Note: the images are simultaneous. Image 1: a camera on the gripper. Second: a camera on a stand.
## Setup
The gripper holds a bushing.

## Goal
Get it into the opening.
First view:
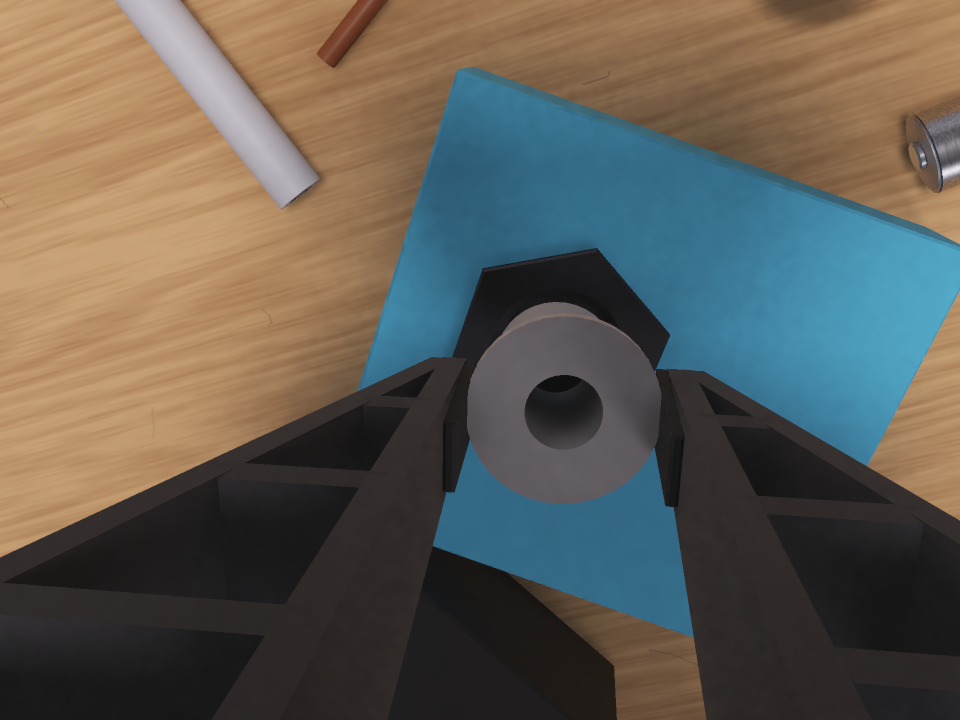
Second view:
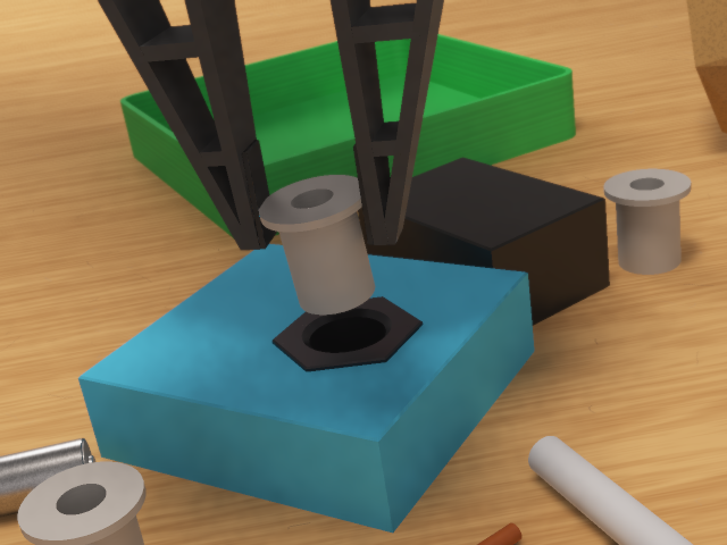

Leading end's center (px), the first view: (555, 361)
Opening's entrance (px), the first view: (556, 354)
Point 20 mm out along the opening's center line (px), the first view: (553, 395)
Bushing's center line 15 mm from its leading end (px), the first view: (560, 388)
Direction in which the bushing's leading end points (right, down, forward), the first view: [0.04, -0.25, 0.97]
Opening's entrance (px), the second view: (346, 329)
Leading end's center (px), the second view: (337, 294)
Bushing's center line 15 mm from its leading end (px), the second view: (322, 239)
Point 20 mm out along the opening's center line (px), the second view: (334, 257)
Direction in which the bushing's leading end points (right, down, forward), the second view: [0.21, 0.86, 0.46]
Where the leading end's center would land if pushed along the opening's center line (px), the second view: (344, 334)
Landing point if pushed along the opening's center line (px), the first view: (557, 340)
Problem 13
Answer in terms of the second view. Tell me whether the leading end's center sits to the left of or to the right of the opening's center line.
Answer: Left
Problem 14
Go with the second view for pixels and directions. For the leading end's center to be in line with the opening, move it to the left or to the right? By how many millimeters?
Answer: 0.8 mm right
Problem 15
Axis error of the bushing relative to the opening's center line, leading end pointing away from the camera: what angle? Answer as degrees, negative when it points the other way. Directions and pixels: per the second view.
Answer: 2
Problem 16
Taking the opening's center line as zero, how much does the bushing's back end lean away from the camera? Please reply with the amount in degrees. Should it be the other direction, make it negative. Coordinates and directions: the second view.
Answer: -2
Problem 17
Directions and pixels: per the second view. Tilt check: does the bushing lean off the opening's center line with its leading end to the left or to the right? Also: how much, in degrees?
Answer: 5° right
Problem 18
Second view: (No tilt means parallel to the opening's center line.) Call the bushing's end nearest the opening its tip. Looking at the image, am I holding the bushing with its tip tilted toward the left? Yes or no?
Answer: No
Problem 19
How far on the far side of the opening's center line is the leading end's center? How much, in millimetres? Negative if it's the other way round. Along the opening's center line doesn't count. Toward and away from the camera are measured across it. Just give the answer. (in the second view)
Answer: -2.4
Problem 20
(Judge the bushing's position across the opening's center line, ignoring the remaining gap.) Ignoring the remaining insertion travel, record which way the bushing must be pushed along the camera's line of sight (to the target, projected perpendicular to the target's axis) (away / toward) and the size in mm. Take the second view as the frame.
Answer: Away, 2.4 mm
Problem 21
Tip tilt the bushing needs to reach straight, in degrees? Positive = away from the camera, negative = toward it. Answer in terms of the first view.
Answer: -4°
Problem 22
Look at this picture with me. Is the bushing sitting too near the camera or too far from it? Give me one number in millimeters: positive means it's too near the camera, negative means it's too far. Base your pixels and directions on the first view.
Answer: +2.5 mm
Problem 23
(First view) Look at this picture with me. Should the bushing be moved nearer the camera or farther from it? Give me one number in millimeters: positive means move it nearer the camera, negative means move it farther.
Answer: -2.5 mm
